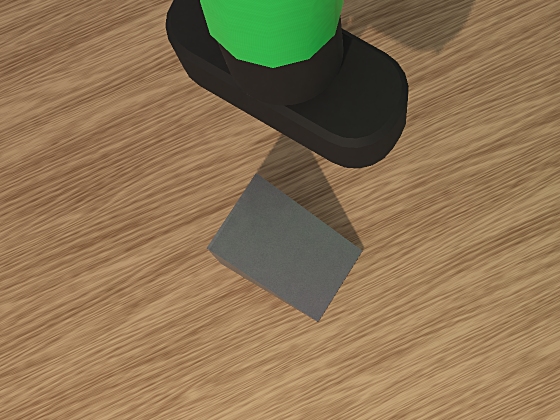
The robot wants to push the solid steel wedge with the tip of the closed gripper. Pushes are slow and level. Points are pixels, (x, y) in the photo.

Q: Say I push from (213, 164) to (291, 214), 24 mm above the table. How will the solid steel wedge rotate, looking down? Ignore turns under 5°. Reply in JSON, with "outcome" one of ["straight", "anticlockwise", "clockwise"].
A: {"outcome": "clockwise"}
